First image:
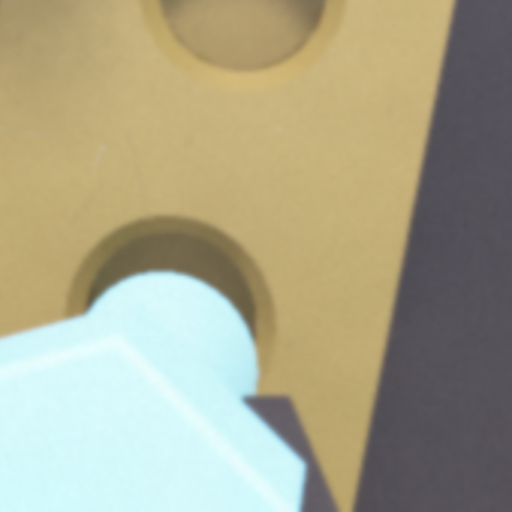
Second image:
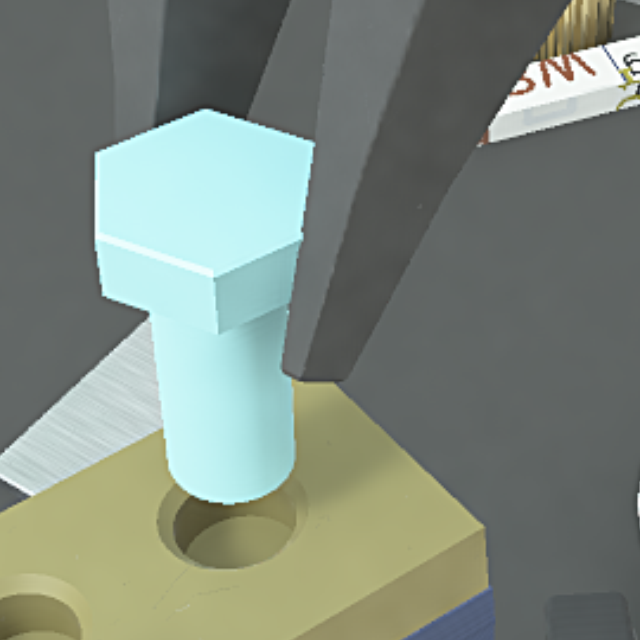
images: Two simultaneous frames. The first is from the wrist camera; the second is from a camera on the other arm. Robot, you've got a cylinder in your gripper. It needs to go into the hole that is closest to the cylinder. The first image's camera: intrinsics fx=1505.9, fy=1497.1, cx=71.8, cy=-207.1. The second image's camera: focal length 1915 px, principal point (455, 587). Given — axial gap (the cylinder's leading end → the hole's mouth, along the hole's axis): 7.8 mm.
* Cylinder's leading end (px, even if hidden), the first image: (166, 364)
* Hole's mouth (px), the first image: (169, 323)
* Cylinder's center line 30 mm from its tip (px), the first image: (101, 501)
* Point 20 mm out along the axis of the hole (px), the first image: (157, 383)
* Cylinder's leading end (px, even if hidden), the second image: (232, 460)
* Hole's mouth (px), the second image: (232, 512)
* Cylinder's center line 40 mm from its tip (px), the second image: (209, 191)
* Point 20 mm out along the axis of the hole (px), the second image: (206, 392)
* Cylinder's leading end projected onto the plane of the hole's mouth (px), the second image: (241, 505)
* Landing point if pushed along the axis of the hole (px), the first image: (170, 342)
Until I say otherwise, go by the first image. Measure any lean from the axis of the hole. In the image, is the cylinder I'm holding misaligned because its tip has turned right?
Yes
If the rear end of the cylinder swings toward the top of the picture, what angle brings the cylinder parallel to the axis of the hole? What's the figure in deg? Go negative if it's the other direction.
2.2
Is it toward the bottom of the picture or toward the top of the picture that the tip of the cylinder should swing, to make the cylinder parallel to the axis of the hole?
Down
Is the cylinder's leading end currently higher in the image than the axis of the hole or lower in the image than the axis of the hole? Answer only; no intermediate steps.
Lower
